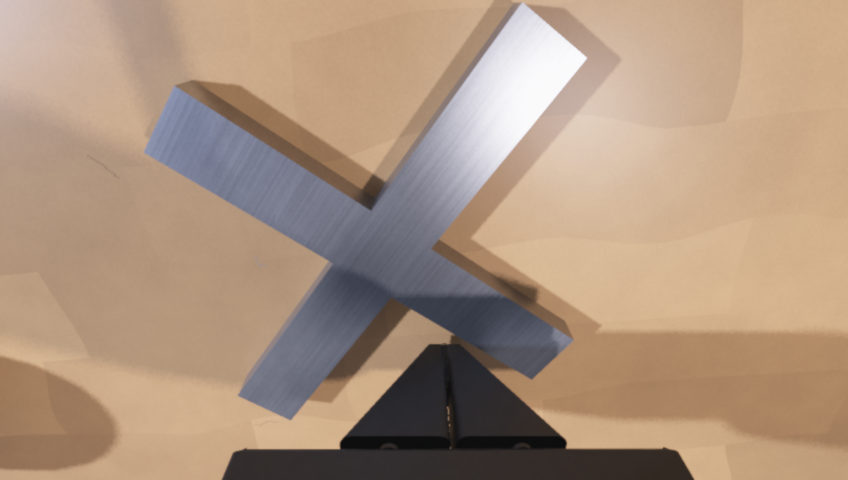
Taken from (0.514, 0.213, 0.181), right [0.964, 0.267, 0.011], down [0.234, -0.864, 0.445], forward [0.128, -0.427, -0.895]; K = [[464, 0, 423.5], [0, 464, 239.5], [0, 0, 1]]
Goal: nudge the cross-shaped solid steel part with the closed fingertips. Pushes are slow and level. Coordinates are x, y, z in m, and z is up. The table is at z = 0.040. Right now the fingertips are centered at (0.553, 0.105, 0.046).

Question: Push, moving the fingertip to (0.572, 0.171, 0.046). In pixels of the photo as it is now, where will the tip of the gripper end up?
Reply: (562, 208)

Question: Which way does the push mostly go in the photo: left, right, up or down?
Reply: up

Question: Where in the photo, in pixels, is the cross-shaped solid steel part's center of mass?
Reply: (382, 248)

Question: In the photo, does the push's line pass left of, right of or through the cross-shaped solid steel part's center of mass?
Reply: Right of it

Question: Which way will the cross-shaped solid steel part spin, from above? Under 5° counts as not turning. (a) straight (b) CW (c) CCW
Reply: c

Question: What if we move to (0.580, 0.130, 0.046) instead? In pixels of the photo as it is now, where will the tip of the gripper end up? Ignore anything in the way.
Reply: (536, 317)

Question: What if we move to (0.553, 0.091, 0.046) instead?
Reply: (433, 382)

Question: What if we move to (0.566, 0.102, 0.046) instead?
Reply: (474, 368)

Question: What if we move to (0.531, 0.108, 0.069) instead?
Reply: (383, 382)
